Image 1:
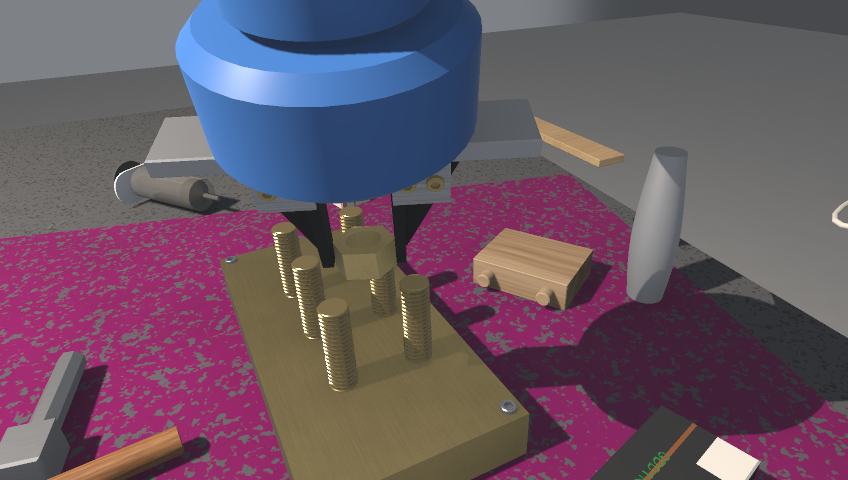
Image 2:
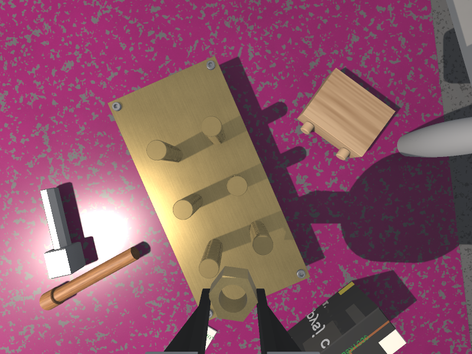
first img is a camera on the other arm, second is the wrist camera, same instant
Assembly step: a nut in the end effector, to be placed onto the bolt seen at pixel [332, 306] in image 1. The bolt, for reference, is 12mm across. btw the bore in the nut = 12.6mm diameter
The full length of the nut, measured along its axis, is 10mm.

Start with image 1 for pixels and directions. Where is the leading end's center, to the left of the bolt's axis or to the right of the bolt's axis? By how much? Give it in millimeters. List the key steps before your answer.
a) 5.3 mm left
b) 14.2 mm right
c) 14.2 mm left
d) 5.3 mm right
Leading end at (367, 264), bolt at (332, 306)
Gap along the axis ≈ 17.7 mm
Pushed straight on, it lands at (371, 305)
Its miss has a component of 39.0 px to the right
Scale that way ≈ 2.75 px/mm
Offset = 39.0 / 2.75 = 14.2 mm
Final answer: b

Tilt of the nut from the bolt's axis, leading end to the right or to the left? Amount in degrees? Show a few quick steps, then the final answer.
Leading end at (367, 264)
10 mm back along its center line: (363, 240)
If it were straight, that would be at (364, 239)
The difference has a component of 1.4 px to the left
At about 2.94 px/mm, that's 1.4 / 2.94 = 0.5 mm
Its back end leans asin(0.5 / 10) = 3° that way, so its leading end points to the right
Final answer: Right, 3 degrees

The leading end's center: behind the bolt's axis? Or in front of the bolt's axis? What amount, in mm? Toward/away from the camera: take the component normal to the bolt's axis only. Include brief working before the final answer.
Image 1: leading end at (367, 264), bolt at (332, 306)
Image 2: leading end at (234, 286), bolt at (208, 268)
Let g be the gap along the axis, d the offset away from image 1's camera, and s the offset to the right in image 1
s ≈ 14.2 mm
In image 1 it looks 12.5 mm out along the axis: 0.82 g + 0.57 d - 0.02 s = 12.5
In image 2 it looks 4.7 mm out along the axis: 0.41 g - 0.84 d - 0.36 s = 4.7
Solving: g = 17.7 mm, d = -3.0 mm
Final answer: In front, 3.0 mm
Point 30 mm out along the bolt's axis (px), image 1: (322, 235)
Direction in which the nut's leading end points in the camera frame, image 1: [0.09, 0.86, 0.49]
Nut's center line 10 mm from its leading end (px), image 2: (232, 298)
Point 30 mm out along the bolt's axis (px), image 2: (200, 298)
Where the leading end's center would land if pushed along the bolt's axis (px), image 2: (234, 270)

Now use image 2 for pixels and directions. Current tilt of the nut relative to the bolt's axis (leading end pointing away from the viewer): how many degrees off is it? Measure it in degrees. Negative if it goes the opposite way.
-1
